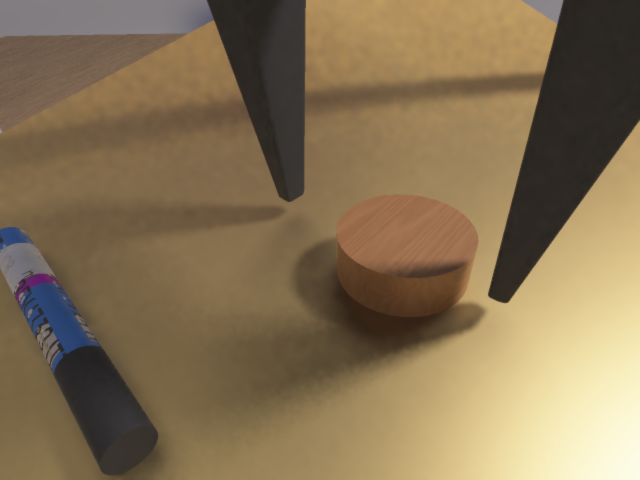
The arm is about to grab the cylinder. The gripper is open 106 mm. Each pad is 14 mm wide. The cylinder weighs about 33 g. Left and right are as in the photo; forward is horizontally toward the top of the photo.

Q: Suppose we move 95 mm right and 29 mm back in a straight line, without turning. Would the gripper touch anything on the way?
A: Yes
